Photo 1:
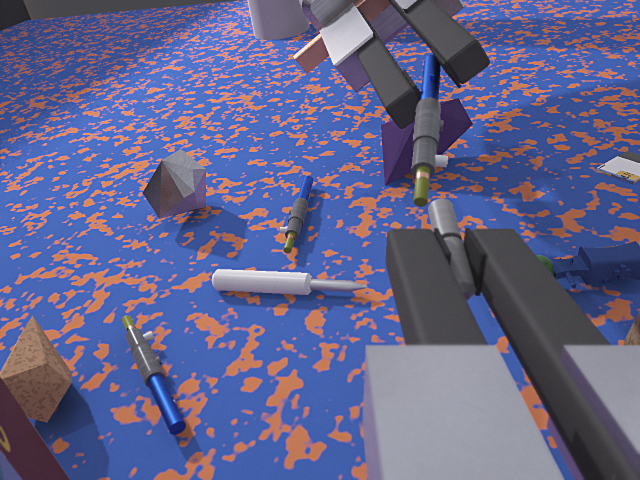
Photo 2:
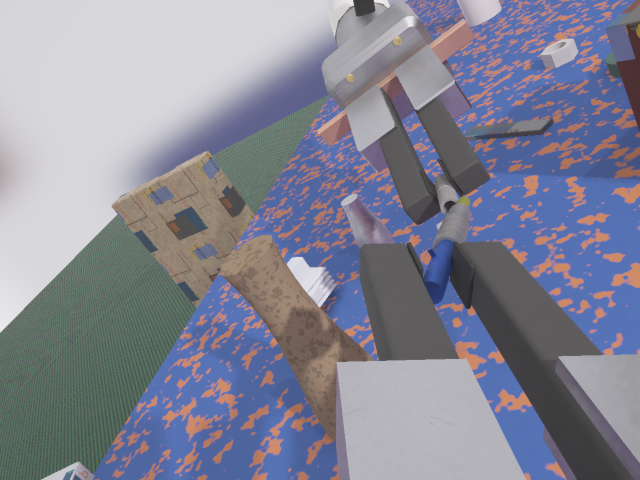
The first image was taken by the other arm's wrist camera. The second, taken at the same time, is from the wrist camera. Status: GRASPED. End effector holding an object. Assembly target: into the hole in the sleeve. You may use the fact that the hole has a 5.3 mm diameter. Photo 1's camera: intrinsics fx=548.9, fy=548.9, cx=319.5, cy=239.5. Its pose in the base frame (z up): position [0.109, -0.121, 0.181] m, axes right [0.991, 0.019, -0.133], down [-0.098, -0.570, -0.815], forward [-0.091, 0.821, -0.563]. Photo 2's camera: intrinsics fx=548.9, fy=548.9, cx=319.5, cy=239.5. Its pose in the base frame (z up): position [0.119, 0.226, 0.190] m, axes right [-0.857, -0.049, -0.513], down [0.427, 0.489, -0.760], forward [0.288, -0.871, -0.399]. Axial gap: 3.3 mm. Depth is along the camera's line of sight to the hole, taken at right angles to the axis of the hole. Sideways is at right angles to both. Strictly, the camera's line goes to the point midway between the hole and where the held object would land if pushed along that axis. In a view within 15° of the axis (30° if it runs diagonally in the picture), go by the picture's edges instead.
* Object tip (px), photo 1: (420, 202)
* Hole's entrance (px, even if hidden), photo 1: (440, 208)
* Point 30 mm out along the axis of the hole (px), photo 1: (426, 154)
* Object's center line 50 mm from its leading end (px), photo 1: (428, 106)
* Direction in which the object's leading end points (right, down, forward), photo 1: [-0.18, 0.76, -0.62]
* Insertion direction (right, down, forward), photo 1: [0.00, 0.68, -0.73]
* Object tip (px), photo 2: (464, 201)
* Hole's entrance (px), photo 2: (450, 206)
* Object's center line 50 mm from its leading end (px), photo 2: (446, 250)
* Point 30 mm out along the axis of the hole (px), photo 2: (458, 234)
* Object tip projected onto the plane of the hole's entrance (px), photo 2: (463, 199)
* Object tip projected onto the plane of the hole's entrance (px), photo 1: (421, 208)

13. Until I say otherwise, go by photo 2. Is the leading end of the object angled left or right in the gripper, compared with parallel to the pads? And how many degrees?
Right, 22 degrees

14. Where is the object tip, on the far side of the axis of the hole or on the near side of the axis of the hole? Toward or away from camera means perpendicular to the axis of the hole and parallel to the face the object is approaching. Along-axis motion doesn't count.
Near side

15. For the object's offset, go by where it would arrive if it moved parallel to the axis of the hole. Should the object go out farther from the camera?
Yes
